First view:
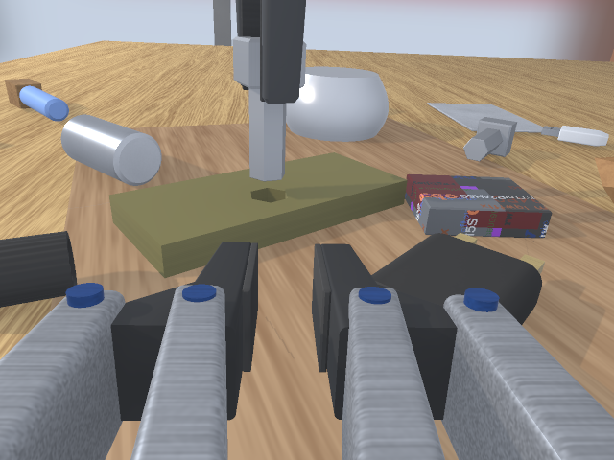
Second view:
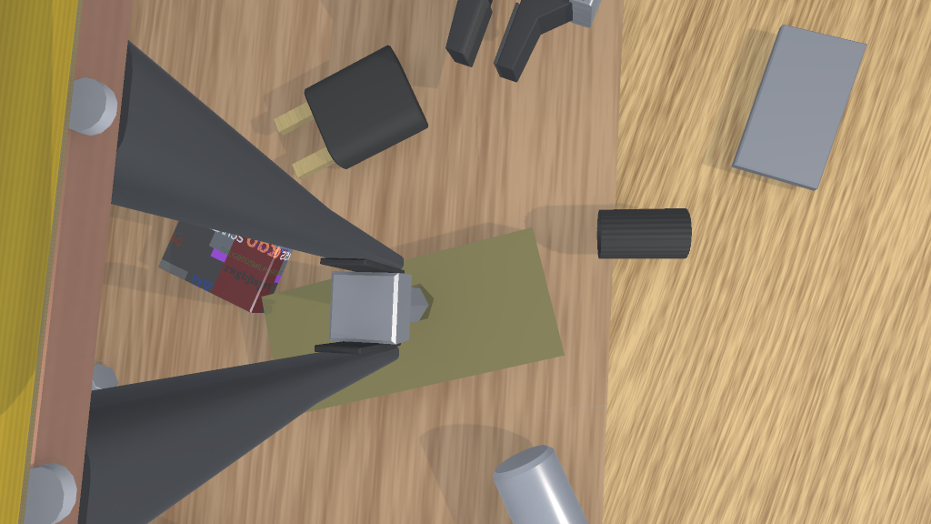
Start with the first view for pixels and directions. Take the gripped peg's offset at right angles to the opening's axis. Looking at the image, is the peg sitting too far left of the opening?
Yes
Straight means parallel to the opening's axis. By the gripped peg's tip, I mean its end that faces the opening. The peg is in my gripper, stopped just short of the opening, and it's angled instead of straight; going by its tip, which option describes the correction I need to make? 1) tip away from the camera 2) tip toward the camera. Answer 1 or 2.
1
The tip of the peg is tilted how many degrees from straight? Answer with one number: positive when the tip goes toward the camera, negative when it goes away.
+2°
